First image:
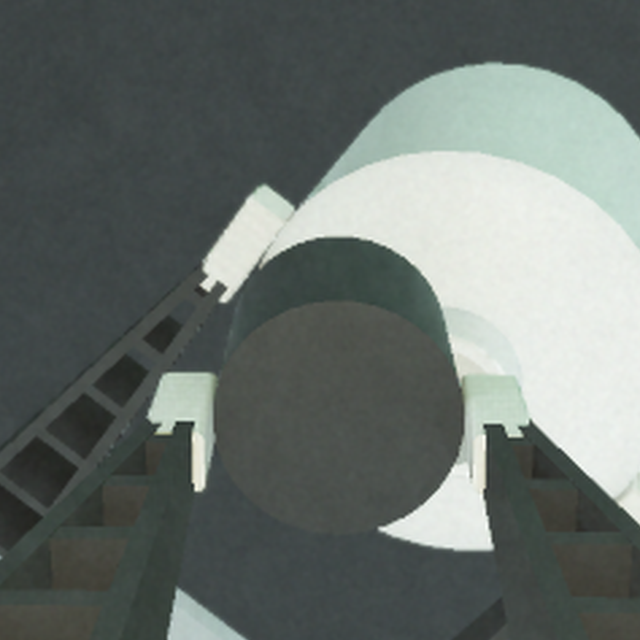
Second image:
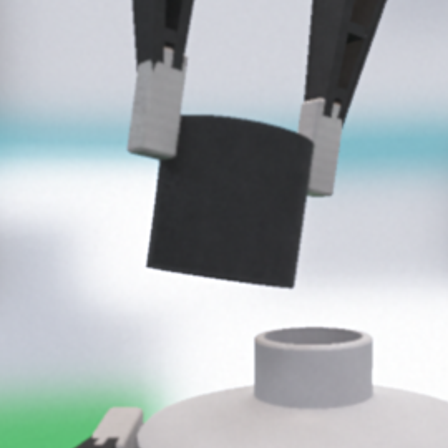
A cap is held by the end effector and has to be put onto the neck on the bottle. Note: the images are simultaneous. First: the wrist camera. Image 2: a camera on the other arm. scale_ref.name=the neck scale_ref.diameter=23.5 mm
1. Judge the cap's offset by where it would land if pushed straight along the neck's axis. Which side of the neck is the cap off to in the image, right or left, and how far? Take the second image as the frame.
Left, 18 mm

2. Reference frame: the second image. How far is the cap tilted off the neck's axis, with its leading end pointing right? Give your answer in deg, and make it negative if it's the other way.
-9

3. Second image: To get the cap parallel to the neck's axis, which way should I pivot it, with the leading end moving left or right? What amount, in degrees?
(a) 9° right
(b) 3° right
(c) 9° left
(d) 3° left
a

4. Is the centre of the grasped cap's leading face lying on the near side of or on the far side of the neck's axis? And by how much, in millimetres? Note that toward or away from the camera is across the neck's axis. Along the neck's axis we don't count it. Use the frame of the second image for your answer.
Far side, 5 mm

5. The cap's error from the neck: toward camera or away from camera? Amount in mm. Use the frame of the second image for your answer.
Away from camera, 5 mm.

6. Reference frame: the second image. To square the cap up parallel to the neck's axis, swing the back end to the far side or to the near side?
Near side
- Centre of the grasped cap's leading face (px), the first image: [338, 338]
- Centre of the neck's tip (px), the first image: [435, 408]
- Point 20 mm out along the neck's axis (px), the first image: [414, 471]
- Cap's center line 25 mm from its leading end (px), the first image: [338, 408]
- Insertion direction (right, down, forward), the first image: [0.25, -0.31, 0.92]
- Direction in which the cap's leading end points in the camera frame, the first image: [0.05, -0.28, 0.96]
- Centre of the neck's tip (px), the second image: [313, 335]
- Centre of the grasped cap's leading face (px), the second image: [220, 278]
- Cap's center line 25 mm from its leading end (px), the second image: [237, 152]
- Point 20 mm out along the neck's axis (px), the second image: [312, 231]
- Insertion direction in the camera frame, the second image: [0.01, 0.98, 0.18]
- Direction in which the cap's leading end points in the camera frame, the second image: [-0.14, 0.99, 0.02]
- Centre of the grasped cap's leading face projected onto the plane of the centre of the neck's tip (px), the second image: [221, 331]
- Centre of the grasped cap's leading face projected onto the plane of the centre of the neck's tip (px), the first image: [353, 311]

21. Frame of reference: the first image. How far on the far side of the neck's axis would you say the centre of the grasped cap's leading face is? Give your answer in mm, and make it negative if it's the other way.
-9

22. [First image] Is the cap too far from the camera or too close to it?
Too close to the camera, by 9 mm.
